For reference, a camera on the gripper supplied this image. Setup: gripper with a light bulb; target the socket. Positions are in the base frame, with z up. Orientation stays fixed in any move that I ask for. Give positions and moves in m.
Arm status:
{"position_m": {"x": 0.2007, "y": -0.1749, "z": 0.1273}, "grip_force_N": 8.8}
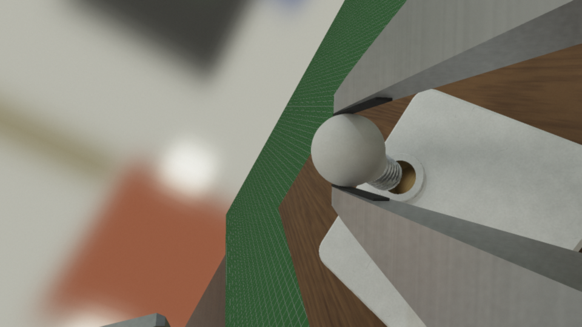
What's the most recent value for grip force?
8.8 N
